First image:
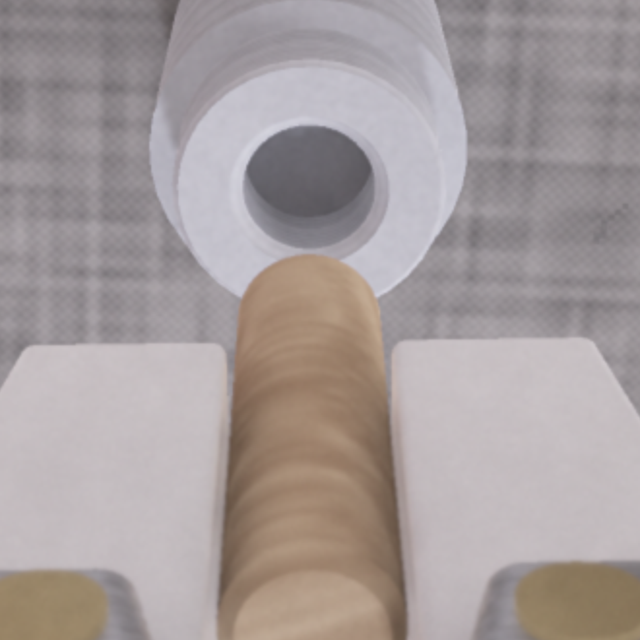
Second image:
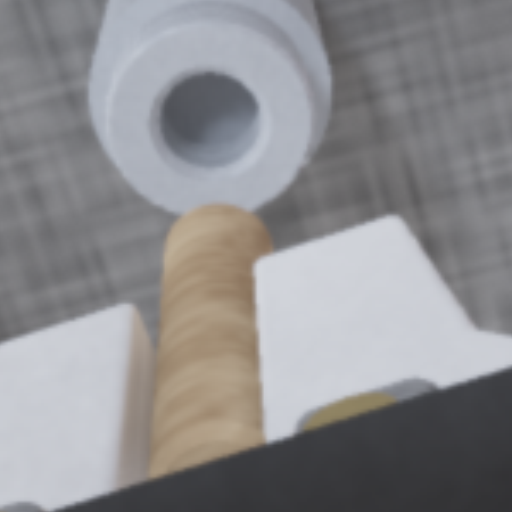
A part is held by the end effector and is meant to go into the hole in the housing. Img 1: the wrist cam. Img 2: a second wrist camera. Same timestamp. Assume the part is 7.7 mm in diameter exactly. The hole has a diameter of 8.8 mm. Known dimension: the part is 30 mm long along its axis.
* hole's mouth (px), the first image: [309, 192]
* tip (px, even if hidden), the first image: [308, 313]
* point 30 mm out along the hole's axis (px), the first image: [311, 405]
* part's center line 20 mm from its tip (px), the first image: [311, 502]
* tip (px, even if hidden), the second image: [218, 248]
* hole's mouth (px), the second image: [210, 124]
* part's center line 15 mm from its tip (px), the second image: [219, 349]
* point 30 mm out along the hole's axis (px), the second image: [209, 276]
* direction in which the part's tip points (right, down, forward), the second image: [-0.02, -0.37, 0.93]
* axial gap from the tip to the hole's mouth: 22.4 mm
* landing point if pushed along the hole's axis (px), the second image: [217, 140]
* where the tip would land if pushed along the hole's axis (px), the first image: [307, 169]
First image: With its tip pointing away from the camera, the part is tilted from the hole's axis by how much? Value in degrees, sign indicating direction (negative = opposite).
0
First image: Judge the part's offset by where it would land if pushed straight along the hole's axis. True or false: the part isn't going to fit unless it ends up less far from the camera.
False
